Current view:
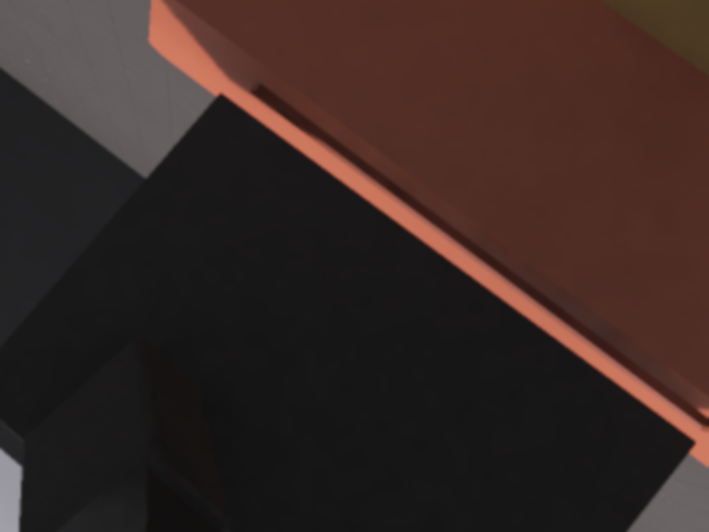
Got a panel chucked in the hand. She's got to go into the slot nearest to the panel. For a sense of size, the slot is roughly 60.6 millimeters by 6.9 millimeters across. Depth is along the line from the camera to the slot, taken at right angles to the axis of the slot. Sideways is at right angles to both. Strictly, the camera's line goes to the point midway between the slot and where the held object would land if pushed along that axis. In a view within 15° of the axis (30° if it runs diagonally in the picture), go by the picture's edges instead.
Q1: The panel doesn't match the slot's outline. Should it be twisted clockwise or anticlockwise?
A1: clockwise
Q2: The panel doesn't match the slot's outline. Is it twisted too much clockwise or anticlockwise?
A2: anticlockwise
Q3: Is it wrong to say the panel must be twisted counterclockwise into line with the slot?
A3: Yes
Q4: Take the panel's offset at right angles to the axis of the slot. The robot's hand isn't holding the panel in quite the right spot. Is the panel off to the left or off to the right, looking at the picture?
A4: It's off to the left.
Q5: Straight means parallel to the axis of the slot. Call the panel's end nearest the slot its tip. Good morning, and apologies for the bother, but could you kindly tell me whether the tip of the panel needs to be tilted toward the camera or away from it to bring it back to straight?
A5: Toward
